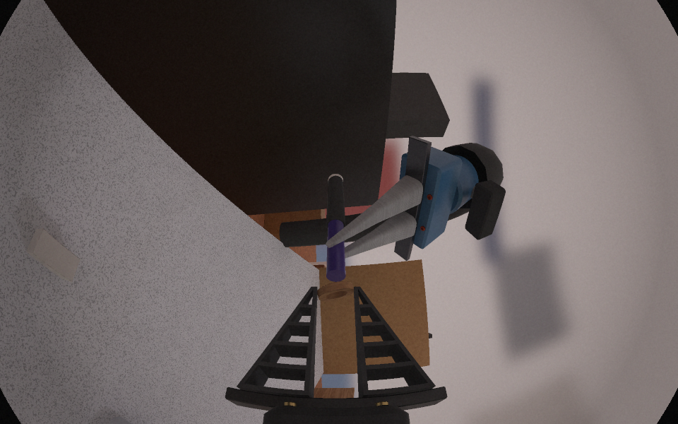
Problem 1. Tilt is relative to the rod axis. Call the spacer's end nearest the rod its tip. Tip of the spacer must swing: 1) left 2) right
2

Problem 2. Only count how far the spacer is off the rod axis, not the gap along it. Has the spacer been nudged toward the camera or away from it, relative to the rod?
Toward it

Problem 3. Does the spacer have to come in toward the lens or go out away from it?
out

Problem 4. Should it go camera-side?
No.

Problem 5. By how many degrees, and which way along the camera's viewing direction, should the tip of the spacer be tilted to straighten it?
17° away from the camera

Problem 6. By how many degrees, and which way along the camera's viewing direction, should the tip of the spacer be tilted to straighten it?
17° away from the camera
